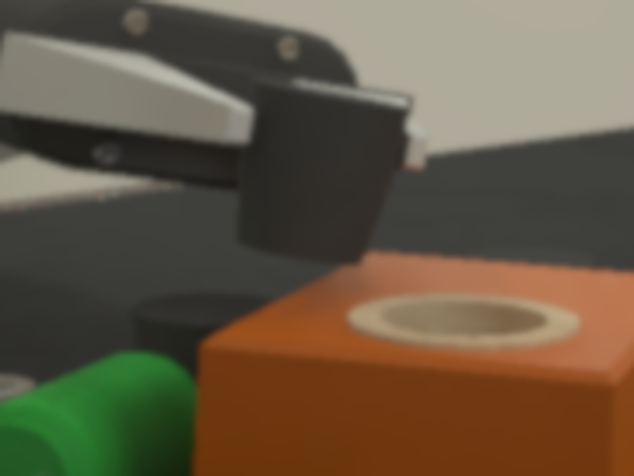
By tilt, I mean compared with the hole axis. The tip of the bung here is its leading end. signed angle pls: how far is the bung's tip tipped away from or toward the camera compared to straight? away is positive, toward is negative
-4°
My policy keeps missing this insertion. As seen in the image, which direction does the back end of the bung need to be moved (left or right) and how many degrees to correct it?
Left, 9 degrees
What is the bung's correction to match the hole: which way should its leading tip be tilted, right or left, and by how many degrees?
Right, 9 degrees
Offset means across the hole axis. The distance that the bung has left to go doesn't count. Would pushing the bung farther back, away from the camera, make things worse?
Yes
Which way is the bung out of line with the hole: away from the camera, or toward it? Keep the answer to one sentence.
It is out of line away from the camera.
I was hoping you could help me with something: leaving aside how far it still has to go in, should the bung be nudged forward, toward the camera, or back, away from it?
forward
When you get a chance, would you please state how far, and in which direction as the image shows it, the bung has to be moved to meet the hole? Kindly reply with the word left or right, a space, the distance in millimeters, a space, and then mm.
right 29 mm
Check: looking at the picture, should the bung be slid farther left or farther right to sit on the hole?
Farther right
